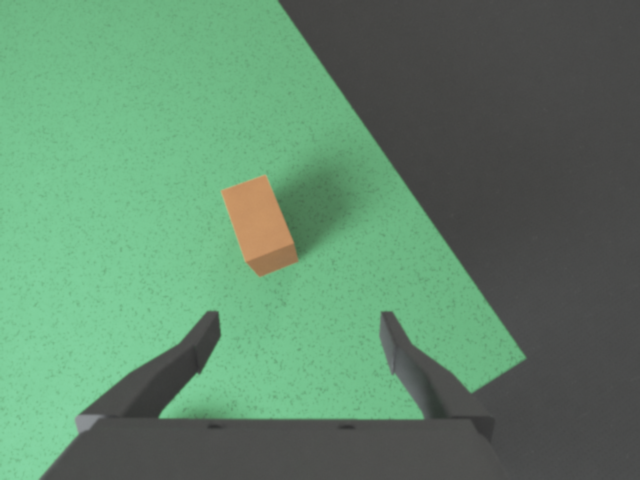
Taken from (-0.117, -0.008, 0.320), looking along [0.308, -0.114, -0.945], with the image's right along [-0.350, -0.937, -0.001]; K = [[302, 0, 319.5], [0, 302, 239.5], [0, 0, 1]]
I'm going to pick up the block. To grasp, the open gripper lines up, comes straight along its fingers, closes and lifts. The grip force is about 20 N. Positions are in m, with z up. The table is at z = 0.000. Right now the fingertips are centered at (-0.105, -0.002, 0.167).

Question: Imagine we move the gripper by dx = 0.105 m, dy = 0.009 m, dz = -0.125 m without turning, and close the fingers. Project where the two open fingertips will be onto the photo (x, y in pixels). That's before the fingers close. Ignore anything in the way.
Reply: (224, 231) and (304, 231)

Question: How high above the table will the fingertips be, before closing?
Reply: 0.042 m

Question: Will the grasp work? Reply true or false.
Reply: true
